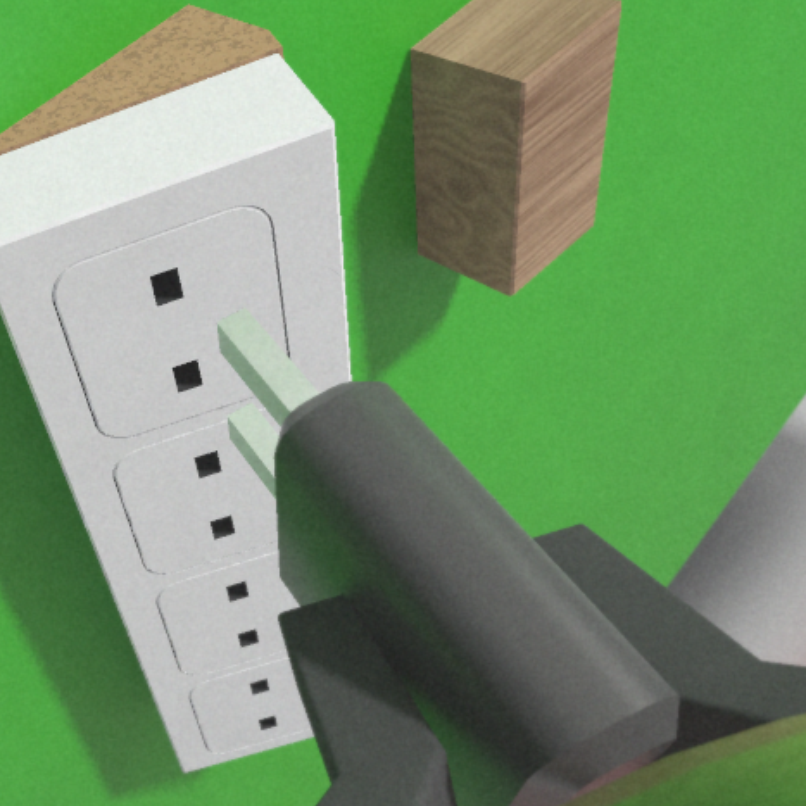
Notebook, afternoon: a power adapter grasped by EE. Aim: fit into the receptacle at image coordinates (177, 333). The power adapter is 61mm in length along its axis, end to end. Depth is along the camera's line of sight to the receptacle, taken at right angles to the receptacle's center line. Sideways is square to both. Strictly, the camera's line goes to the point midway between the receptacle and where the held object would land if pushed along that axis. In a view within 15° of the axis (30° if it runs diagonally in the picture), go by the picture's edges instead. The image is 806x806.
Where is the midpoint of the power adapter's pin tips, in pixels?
[234, 375]
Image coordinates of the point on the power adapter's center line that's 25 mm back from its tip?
[352, 522]
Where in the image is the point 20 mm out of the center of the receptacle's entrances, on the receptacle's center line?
[217, 418]
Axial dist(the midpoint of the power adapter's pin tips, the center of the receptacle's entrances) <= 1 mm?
No
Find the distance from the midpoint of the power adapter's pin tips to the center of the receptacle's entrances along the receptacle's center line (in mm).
29.9
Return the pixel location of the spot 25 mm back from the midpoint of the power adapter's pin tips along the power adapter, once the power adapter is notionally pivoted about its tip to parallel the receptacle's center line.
[309, 523]
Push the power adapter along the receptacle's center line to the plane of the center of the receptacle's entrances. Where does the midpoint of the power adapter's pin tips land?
[167, 243]
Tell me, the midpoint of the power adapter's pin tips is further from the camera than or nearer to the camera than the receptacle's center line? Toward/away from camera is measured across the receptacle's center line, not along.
Nearer
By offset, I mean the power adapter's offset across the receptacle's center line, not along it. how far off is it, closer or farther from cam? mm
closer, 19.1 mm
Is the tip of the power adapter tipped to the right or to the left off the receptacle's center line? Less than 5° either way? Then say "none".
Left
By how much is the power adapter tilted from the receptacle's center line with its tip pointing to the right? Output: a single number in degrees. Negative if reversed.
-10
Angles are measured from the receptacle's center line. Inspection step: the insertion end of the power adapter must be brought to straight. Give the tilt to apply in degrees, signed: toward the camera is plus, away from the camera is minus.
-10°
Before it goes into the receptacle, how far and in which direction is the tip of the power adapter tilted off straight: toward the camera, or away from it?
10° toward the camera
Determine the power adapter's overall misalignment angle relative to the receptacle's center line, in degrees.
15
